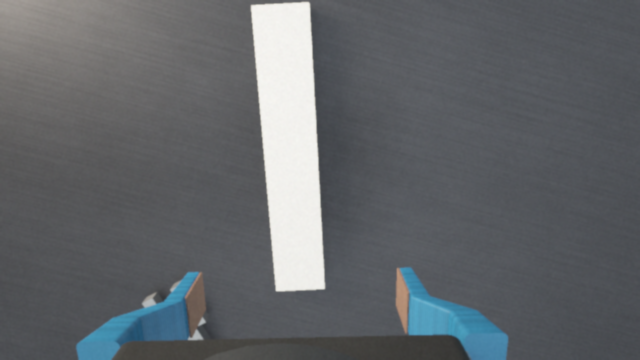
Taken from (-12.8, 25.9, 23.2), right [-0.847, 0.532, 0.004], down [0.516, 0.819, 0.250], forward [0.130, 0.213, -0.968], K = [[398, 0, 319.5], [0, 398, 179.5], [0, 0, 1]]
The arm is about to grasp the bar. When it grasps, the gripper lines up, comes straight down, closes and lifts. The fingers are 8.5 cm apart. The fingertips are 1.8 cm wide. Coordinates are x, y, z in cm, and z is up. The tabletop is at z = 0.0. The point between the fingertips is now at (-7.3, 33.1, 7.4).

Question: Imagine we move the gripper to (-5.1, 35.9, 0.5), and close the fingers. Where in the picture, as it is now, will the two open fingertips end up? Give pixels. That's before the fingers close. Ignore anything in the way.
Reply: (233, 284) and (367, 281)

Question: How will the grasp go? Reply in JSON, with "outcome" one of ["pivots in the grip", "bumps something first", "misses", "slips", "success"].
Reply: {"outcome": "success"}

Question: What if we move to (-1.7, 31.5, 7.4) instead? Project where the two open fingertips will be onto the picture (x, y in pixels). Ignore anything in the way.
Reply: (84, 323) and (272, 319)

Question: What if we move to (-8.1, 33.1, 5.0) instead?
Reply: (230, 258) and (401, 254)

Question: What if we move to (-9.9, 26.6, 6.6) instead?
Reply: (169, 131) and (372, 127)

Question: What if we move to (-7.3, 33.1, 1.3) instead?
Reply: (232, 237) and (376, 234)
